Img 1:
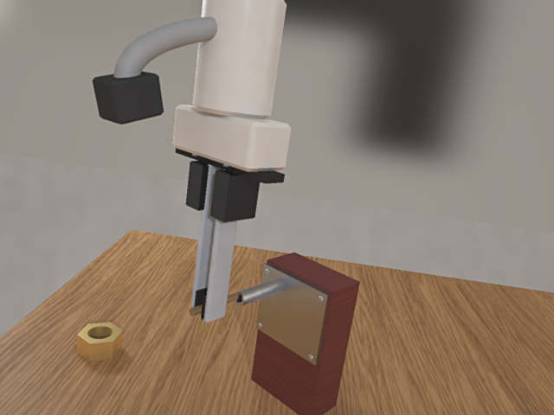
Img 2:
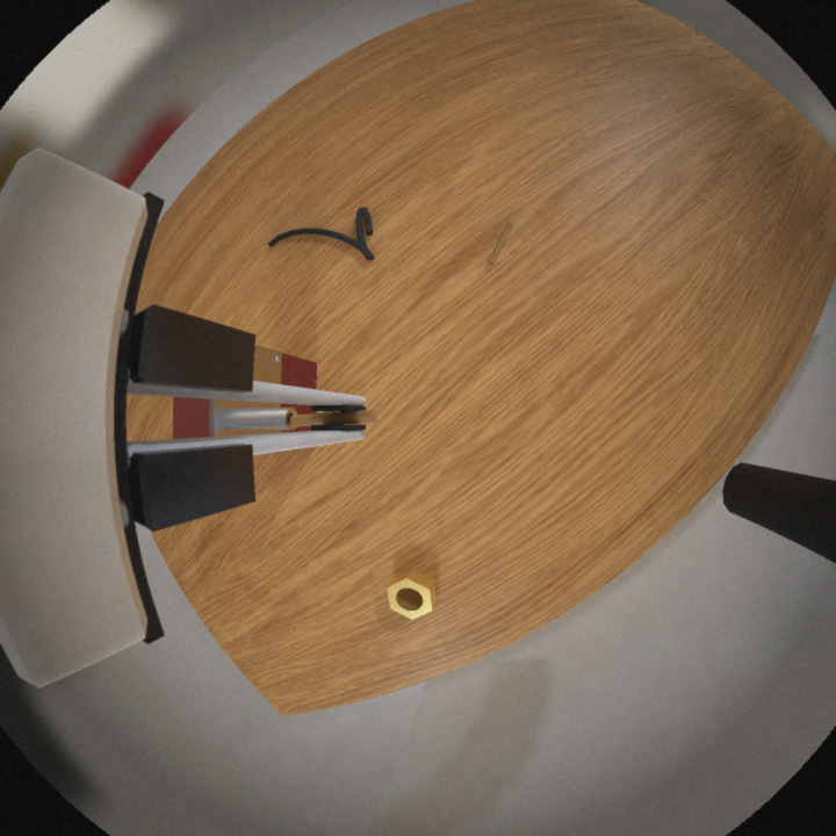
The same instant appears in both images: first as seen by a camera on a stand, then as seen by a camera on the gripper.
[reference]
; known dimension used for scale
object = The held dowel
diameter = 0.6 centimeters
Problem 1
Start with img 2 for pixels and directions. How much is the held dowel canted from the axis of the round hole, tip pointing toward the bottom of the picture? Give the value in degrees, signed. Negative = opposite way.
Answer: +3
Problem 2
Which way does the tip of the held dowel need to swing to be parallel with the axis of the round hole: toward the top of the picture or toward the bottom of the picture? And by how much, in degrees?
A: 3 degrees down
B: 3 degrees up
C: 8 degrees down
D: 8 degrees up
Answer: B
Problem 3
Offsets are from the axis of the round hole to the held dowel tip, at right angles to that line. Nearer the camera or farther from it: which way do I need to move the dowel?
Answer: Farther from it.
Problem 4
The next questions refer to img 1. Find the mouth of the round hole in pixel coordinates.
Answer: (238, 299)
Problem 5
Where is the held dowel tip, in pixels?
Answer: (235, 296)
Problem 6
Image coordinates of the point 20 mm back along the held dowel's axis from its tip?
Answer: (217, 302)
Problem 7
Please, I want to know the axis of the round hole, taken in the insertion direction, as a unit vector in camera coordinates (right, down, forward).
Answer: [0.69, -0.12, 0.72]
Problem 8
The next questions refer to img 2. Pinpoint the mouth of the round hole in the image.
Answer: (292, 418)
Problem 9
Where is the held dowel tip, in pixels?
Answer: (293, 421)
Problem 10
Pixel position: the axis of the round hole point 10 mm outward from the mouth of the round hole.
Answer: (307, 418)
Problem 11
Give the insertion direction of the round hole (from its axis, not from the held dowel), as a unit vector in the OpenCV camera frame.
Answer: [-0.97, 0.00, 0.23]
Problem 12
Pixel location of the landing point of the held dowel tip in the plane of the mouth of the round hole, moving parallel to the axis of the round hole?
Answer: (289, 421)
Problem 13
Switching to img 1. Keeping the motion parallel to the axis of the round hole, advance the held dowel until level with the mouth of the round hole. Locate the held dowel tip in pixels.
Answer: (238, 295)
